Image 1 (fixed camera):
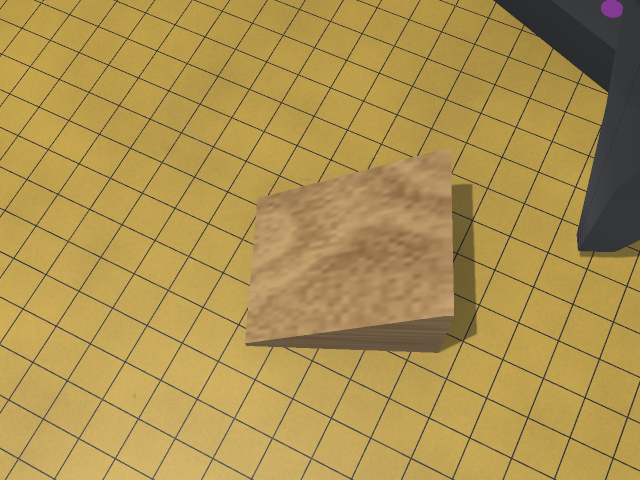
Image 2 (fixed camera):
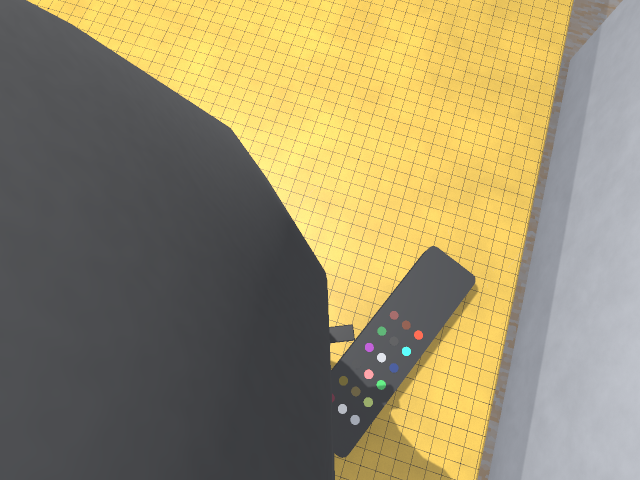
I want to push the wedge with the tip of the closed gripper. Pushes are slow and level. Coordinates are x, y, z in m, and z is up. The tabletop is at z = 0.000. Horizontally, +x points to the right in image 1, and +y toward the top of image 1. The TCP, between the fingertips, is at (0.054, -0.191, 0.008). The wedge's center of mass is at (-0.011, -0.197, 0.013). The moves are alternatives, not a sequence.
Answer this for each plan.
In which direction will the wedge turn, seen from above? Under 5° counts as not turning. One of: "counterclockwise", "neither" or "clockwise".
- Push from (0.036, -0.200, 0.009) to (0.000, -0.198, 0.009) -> neither
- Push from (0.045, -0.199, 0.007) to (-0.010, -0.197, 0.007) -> neither
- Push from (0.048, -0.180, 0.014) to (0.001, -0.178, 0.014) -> counterclockwise
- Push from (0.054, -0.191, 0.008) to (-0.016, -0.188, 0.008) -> counterclockwise
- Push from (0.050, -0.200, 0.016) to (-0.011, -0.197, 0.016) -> neither
